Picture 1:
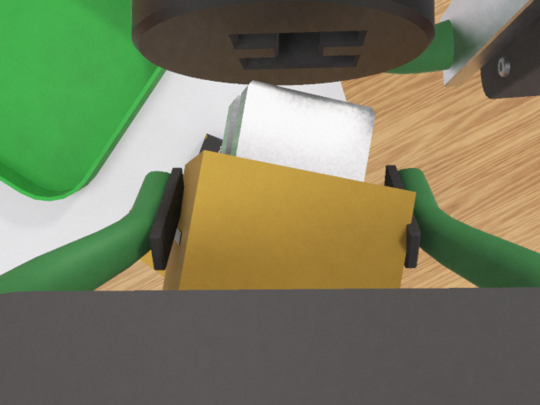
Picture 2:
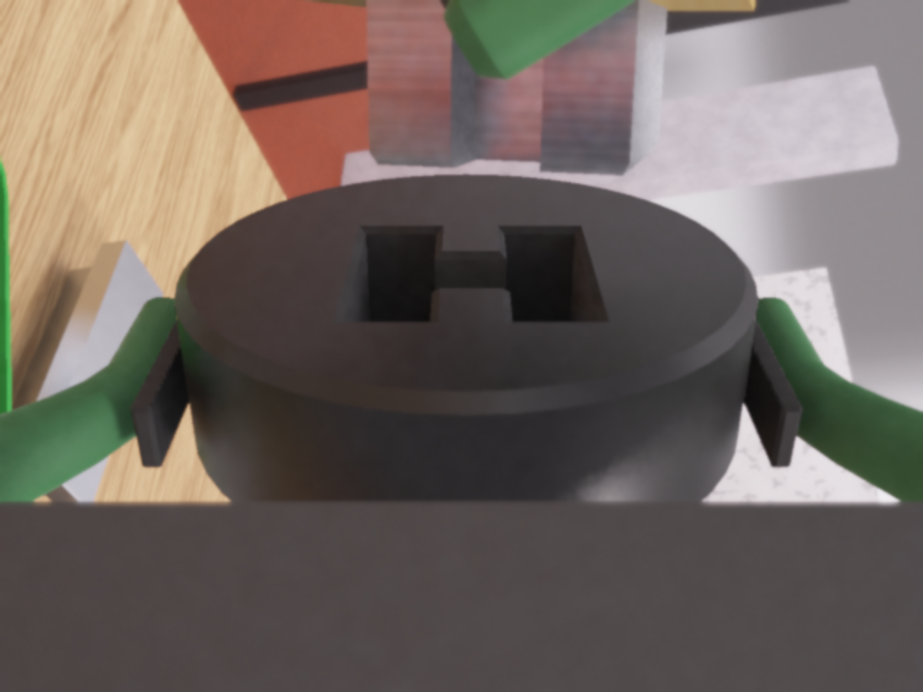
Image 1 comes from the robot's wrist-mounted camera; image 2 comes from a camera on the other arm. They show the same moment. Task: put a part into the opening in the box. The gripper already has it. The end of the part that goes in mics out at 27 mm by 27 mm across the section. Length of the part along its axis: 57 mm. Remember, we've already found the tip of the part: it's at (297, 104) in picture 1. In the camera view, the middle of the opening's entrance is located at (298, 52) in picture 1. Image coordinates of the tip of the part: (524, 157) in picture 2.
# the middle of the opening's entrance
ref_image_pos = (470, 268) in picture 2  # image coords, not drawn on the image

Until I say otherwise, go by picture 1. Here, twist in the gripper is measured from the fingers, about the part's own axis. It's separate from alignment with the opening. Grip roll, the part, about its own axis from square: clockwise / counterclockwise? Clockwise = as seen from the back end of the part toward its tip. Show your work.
Across its tip, its midline runs from (241, 91) to (350, 115)
Square in the fingers, that would run from (241, 94) to (354, 113)
So it's rolled about 14° clockwise
Final answer: Clockwise
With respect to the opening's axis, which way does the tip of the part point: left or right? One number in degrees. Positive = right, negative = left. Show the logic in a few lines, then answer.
Tip at (297, 104)
30 mm back along its center line: (274, 236)
If it were straight, that would be at (298, 238)
The difference has a component of 24.8 px left
At about 4.5 px/mm, that's 24.8 / 4.5 = 5.5 mm
Its back end leans asin(5.5 / 30) = 11° that way, so its tip points right
Final answer: 11
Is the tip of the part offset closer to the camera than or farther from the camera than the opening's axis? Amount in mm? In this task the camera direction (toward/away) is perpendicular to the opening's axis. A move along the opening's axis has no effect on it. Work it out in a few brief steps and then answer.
Picture 1: tip at (297, 104), opening at (298, 52)
Picture 2: tip at (524, 157), opening at (470, 268)
Let g be the gap along the axis, d the offset away from picture 1's camera, and s the offset to the right in picture 1
s ≈ -0.4 mm
In picture 1 it looks 11.2 mm out along the axis: 0.96 g + 0.28 d = 11.2
In picture 2 it looks 6.1 mm across the axis (right is positive): -1.0 d - 0.01 s = 6.1
Solving: g = 13.4 mm, d = -6.1 mm
Final answer: Closer, 6.1 mm
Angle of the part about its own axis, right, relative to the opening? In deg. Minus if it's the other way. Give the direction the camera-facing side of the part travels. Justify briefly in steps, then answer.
Across its tip, its midline runs from (241, 91) to (350, 115)
Matched to the opening, that would run from (241, 94) to (354, 113)
So it's rolled about 16° right
Final answer: 16
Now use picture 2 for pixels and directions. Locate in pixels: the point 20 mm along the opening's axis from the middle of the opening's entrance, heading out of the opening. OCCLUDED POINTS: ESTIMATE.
(471, 100)
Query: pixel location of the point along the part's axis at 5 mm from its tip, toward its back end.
(526, 112)
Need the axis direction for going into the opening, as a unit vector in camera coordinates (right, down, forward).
[0.00, 0.89, 0.46]
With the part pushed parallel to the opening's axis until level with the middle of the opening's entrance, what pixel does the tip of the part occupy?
(521, 267)
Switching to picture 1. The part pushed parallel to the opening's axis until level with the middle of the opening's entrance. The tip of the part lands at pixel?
(296, 44)
